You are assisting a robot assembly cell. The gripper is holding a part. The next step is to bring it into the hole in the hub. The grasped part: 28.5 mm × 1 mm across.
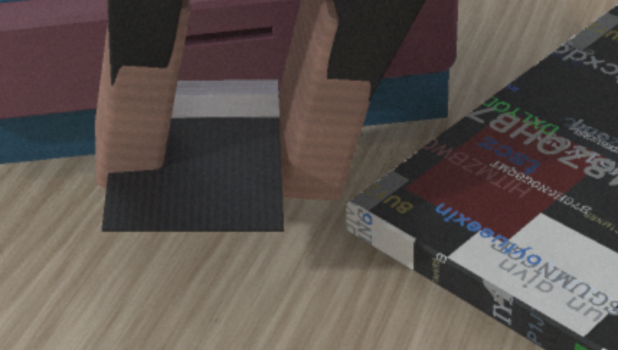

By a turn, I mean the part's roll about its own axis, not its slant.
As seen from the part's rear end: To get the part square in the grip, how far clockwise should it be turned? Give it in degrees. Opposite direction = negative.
+10
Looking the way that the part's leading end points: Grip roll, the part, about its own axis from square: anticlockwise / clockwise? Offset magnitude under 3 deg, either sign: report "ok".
Anticlockwise
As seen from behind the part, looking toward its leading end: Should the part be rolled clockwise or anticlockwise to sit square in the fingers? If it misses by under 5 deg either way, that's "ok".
Clockwise
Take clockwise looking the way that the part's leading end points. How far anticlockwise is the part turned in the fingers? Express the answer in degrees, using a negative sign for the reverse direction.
+10
